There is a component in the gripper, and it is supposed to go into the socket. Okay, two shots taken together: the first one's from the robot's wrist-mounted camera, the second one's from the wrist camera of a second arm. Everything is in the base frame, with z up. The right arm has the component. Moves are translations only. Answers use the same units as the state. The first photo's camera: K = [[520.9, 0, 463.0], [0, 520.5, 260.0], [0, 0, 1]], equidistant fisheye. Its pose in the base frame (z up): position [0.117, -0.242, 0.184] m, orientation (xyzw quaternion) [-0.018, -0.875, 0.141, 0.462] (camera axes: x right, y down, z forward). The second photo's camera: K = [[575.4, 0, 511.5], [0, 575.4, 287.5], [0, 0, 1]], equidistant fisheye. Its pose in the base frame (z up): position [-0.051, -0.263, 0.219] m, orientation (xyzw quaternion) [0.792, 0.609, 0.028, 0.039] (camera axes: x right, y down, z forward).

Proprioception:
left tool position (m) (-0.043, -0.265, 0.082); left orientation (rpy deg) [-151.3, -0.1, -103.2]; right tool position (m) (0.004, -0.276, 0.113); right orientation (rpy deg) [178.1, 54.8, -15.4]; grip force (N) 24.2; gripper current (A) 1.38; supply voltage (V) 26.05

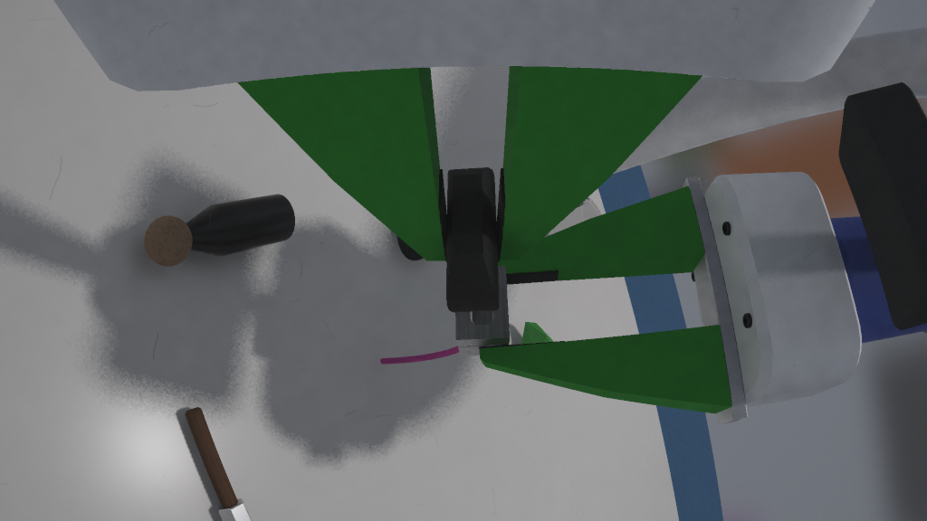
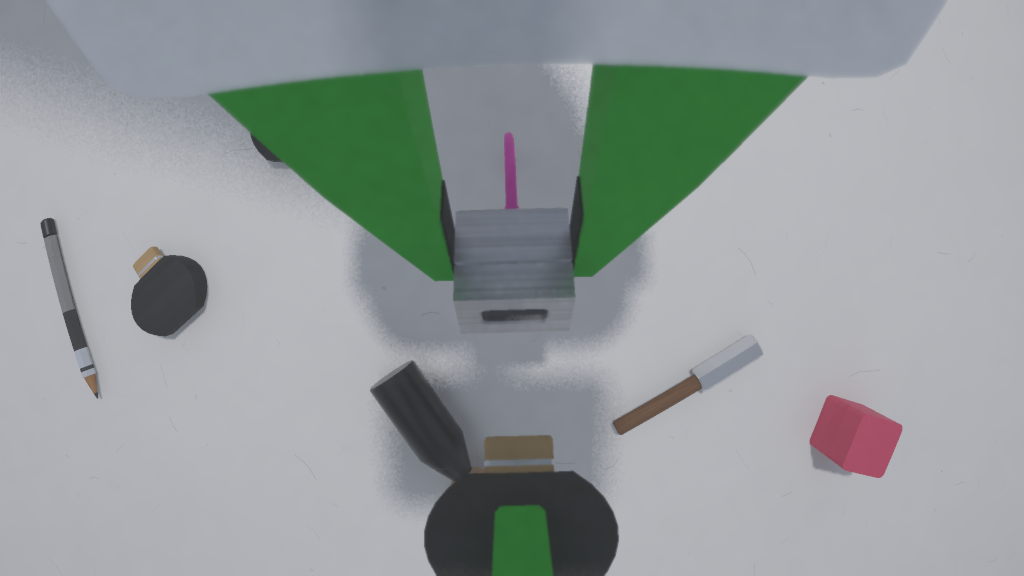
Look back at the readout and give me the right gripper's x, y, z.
(0.004, -0.276, 0.113)
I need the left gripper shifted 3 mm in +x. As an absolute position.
(-0.040, -0.265, 0.082)
